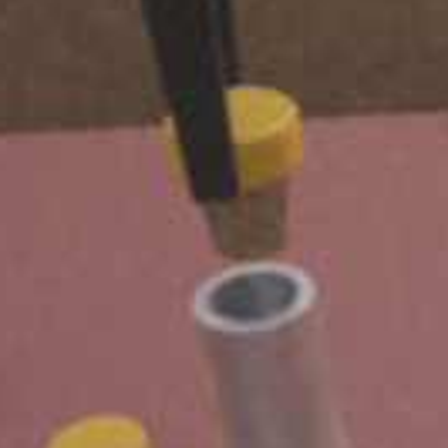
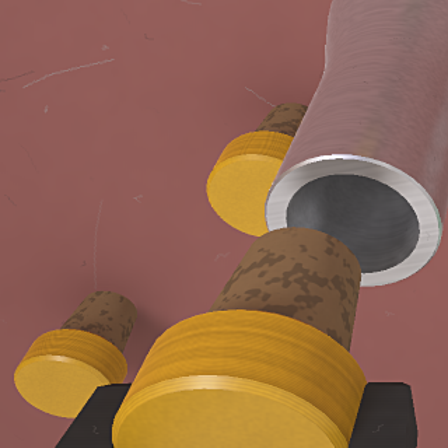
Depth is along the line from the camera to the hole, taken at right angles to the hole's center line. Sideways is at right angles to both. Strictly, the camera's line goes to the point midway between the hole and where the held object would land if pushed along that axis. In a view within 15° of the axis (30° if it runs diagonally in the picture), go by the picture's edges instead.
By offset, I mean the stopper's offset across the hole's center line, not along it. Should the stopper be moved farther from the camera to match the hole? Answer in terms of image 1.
No
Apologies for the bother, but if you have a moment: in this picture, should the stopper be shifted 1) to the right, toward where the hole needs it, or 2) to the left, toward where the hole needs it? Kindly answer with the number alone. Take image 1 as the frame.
2
